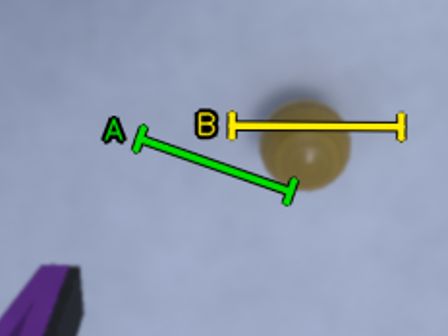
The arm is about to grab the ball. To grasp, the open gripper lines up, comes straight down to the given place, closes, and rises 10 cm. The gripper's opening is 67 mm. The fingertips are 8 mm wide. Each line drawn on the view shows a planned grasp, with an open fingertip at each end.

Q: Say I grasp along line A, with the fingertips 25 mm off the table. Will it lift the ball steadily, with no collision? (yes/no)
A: no
